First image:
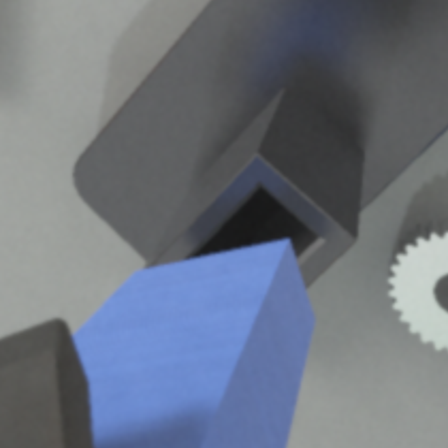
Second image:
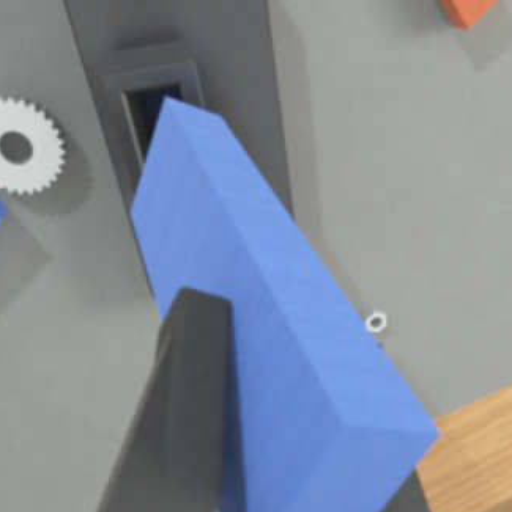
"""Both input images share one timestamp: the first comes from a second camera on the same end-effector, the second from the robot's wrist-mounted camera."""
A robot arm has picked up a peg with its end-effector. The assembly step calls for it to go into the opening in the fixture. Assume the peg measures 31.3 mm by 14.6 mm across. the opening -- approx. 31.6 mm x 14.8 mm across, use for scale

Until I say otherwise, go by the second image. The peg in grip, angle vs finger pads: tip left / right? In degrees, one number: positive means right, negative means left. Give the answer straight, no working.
-10
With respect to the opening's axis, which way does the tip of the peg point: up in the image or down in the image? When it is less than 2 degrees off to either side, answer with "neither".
Up
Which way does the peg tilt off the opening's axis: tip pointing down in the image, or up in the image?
Up
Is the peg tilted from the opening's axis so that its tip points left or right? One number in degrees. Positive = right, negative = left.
-8
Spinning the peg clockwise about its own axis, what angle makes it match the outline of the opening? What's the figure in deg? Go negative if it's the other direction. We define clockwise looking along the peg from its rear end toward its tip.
-31
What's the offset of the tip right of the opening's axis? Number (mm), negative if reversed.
1.4
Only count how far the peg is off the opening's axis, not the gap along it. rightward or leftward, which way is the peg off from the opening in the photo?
rightward
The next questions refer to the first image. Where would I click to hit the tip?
[221, 294]
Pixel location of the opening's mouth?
[239, 262]
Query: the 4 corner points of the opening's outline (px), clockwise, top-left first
[260, 187], [319, 239], [220, 334], [166, 283]
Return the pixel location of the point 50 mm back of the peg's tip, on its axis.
[151, 414]
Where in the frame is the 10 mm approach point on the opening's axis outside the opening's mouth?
[231, 286]
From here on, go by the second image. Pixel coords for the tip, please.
[174, 165]
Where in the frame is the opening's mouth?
[167, 150]
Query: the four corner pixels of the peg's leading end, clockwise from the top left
[165, 96], [220, 116], [181, 225], [130, 212]
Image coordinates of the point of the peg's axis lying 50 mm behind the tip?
[219, 264]
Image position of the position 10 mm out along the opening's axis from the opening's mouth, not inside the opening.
[168, 160]
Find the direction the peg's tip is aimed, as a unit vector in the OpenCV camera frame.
[-0.30, -0.65, 0.70]
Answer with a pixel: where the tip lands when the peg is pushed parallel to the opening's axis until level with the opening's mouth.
[172, 150]
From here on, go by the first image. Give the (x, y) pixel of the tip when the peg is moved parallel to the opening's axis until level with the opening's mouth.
[235, 256]
